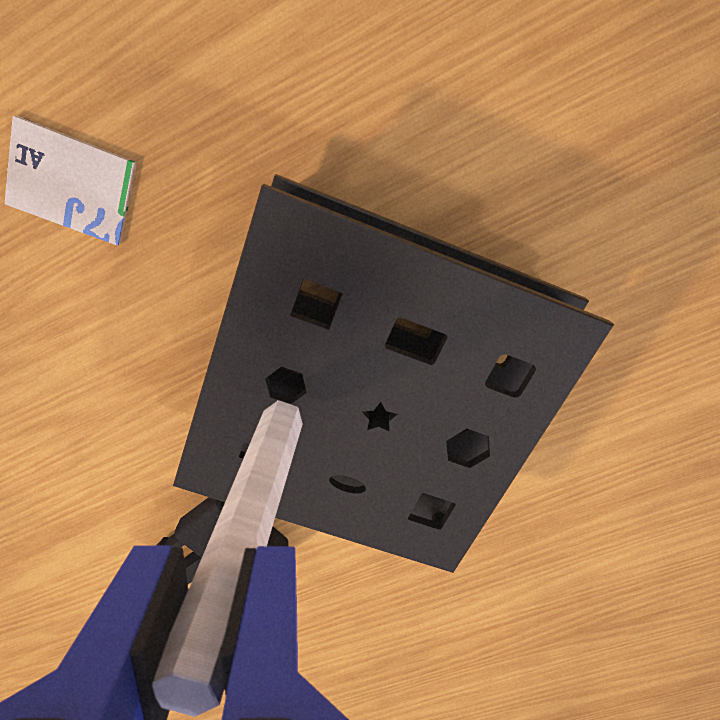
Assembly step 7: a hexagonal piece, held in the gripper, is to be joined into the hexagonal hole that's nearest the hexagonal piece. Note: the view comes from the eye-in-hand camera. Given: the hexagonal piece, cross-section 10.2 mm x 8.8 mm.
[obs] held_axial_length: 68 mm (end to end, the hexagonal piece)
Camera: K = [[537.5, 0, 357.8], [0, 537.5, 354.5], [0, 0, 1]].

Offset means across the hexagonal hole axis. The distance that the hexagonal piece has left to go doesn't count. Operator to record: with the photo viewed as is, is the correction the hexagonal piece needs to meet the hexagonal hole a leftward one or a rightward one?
Leftward
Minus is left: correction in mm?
-2 mm
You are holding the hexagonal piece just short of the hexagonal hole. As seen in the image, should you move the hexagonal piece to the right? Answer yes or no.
No
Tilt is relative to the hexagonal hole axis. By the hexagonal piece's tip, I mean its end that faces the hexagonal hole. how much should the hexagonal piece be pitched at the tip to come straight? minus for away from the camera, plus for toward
-2.8°
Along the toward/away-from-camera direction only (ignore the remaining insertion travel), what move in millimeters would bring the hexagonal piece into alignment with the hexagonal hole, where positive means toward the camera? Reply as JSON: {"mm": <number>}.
{"mm": 4}
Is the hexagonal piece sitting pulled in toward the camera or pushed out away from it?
Pushed out away from the camera, 4 mm.
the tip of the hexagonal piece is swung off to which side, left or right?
right
